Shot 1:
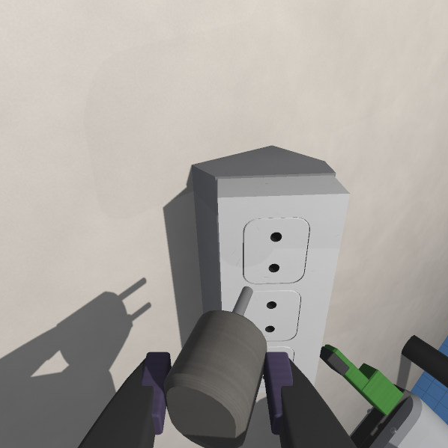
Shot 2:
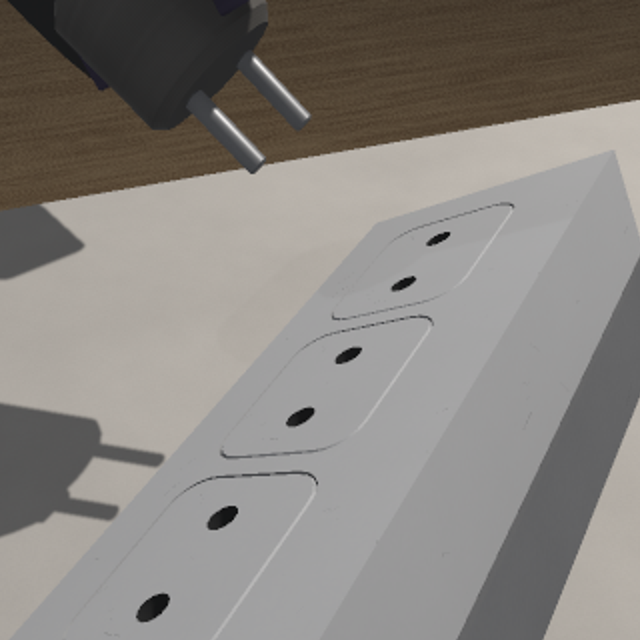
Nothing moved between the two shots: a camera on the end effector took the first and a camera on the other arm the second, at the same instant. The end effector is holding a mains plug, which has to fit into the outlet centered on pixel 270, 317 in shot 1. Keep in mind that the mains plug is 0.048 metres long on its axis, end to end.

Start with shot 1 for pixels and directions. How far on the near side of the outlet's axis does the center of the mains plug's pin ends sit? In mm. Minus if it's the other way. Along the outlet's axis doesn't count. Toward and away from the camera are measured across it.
43.6
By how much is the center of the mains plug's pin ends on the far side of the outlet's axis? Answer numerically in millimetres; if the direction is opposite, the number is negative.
-43.6
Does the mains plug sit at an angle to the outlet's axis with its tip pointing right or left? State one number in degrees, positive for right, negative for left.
21
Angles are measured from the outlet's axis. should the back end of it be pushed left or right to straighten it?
right
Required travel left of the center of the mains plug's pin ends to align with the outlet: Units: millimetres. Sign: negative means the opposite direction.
-10.4
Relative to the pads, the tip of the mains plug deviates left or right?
Right
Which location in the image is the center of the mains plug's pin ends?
(247, 306)
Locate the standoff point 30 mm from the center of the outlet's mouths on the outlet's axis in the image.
(279, 363)
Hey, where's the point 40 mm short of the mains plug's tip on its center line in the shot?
(210, 395)
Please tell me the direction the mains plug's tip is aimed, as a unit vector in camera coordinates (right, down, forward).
[0.36, -0.48, 0.80]
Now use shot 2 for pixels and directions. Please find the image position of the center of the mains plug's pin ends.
(283, 145)
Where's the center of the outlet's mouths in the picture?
(325, 385)
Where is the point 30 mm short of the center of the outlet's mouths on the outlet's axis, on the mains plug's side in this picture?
(245, 238)
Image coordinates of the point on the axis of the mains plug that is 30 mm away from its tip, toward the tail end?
(176, 32)
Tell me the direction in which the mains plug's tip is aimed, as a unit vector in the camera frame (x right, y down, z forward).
[0.71, 0.67, 0.19]
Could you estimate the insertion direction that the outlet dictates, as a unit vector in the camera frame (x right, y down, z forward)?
[0.47, 0.75, 0.46]
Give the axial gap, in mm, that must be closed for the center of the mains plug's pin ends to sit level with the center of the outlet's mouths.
33.2 mm
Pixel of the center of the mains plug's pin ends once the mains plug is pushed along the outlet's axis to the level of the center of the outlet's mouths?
(351, 284)
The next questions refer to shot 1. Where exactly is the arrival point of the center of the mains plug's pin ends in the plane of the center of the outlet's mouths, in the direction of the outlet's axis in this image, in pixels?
(241, 259)
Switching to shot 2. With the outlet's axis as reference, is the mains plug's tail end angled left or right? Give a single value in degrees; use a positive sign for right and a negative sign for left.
-17
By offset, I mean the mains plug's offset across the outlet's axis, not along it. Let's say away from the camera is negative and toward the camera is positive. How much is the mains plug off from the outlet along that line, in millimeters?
-42.7 mm
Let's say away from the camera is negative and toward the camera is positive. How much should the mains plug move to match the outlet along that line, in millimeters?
+42.7 mm
